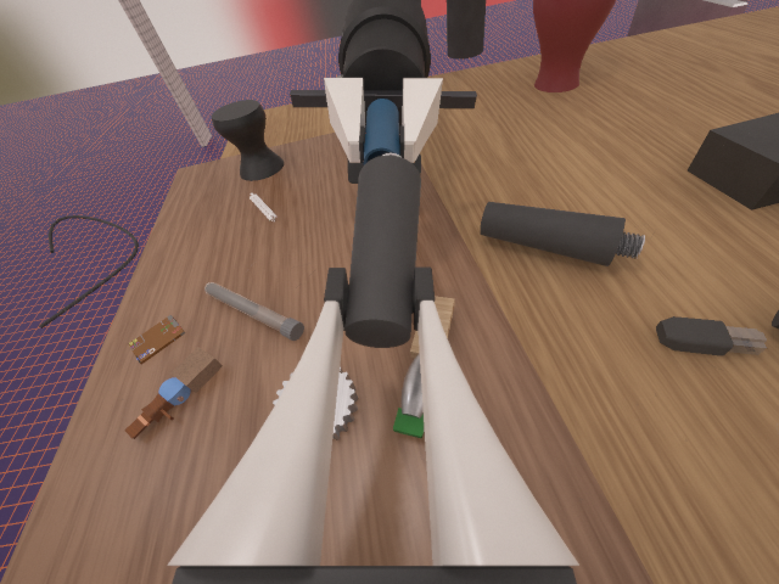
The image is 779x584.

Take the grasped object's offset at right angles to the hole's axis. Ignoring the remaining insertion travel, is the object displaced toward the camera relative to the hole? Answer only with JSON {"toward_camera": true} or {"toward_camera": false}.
{"toward_camera": true}

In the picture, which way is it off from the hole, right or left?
right

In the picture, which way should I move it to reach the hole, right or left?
left

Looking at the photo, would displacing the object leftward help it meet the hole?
Yes

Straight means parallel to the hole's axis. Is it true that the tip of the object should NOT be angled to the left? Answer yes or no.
no

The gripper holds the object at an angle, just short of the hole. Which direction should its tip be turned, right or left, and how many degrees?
Left, 3 degrees

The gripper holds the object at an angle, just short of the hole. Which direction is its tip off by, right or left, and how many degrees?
Right, 3 degrees

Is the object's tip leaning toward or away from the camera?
It's leaning toward the camera.

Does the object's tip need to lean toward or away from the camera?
It needs to lean away from the camera.
